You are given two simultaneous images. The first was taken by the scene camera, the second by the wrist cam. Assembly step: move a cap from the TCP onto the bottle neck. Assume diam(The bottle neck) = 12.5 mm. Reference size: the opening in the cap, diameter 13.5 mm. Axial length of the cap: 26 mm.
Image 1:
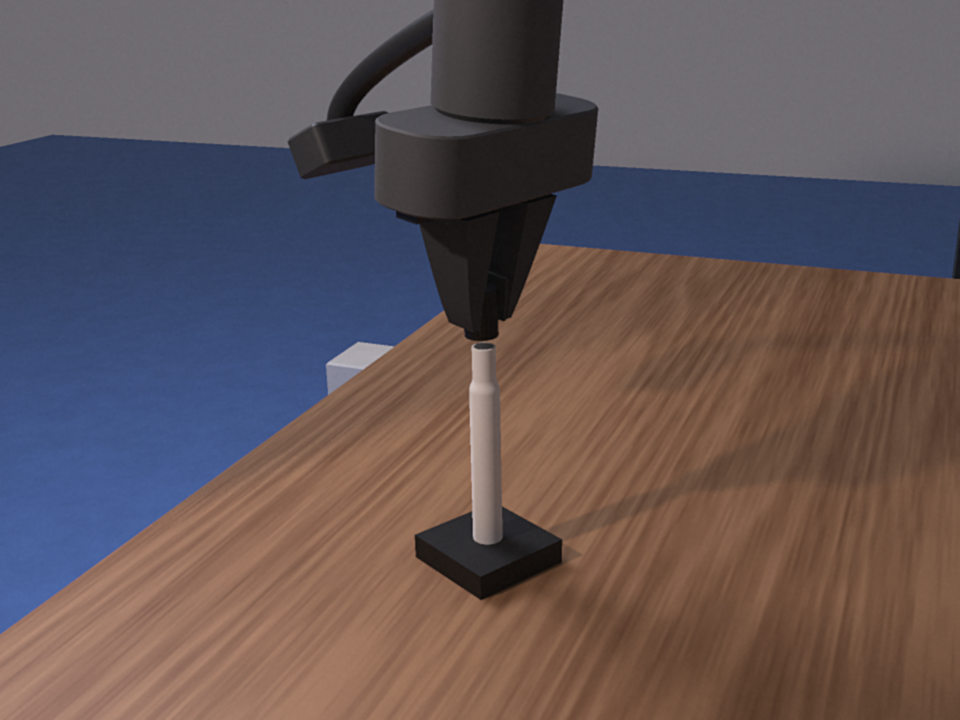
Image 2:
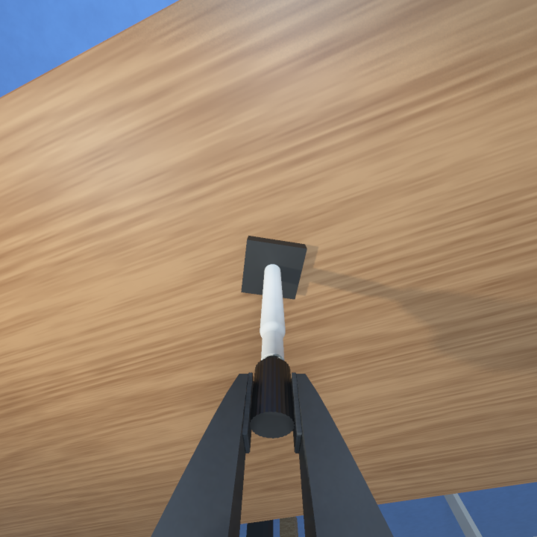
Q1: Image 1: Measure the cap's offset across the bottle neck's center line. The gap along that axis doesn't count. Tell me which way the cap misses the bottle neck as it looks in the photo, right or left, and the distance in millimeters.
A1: Left, 0.9 millimeters
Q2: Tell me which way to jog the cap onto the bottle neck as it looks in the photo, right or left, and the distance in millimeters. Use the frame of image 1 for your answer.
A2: Right, 0.9 millimeters
